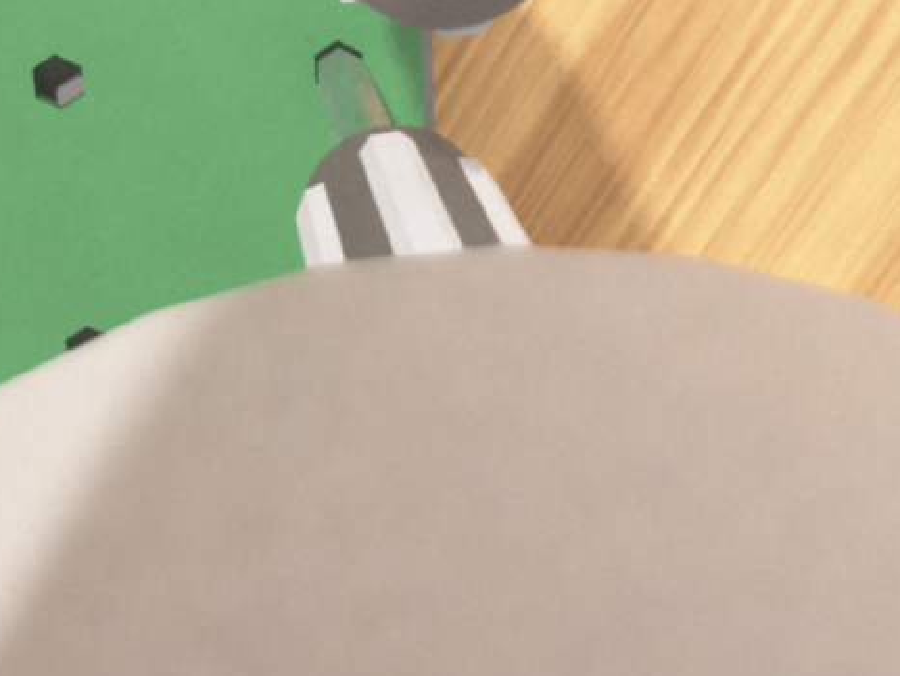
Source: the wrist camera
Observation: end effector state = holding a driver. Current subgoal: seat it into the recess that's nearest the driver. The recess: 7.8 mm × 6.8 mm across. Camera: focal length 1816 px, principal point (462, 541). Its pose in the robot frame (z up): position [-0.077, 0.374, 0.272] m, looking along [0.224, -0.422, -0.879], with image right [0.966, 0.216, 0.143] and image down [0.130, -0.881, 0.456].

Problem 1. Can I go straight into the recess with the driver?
Yes. It's lined up and straight, so guide it straight in.

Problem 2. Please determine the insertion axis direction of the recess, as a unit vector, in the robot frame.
[0.00, 0.00, -1.00]

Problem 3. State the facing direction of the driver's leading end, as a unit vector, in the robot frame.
[0.00, 0.00, -1.00]

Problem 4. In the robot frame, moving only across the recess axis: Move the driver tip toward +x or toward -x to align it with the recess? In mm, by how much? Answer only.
0.0 mm
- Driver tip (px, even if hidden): (340, 73)
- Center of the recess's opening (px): (338, 68)
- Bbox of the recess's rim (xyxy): [314, 41, 363, 94]
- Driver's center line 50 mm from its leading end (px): (377, 173)
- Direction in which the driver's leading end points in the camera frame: [-0.15, -0.46, 0.88]

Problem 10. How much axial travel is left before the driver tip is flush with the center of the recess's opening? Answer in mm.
Can't tell exactly from nearly end-on: roughly 0 to 11 mm. A look from the side would settle it.
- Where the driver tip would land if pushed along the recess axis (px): (338, 69)
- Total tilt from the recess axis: 0°
